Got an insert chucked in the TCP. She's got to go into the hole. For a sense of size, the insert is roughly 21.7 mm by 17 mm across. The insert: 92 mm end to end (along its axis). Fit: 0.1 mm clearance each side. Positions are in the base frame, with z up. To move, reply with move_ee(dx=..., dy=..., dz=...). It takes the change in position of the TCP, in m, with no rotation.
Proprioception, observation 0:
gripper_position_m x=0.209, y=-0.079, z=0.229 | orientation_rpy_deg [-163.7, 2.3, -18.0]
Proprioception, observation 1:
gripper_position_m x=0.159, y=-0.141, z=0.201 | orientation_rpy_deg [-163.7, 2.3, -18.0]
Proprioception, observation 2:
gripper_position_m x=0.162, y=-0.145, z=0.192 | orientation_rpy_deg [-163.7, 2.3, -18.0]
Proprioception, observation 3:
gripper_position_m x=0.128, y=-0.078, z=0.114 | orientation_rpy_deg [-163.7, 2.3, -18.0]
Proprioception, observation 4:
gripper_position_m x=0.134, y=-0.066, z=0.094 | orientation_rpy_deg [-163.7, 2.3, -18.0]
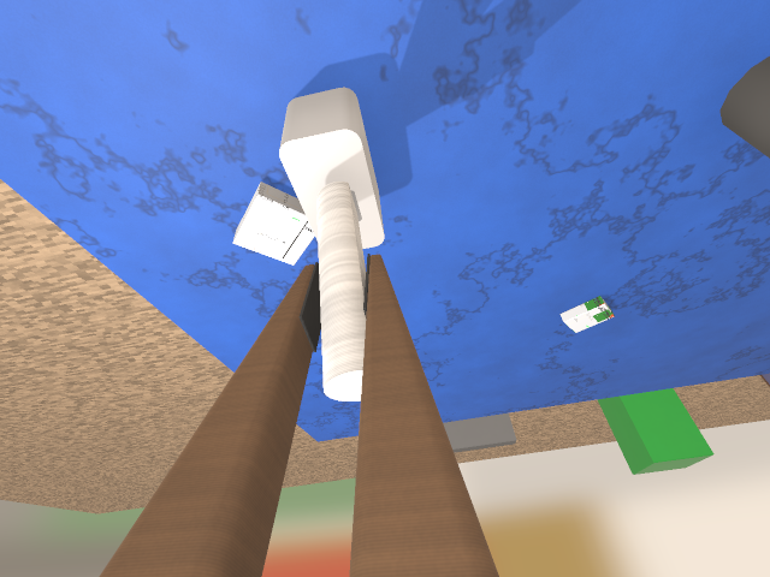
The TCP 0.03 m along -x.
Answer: move_ee(dx=-0.030, dy=0.000, dz=0.000)
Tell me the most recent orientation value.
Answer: [-163.7, 2.3, -18.0]
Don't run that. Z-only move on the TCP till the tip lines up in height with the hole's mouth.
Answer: move_ee(dx=0.000, dy=0.000, dz=-0.009)
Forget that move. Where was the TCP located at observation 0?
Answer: x=0.209, y=-0.079, z=0.229
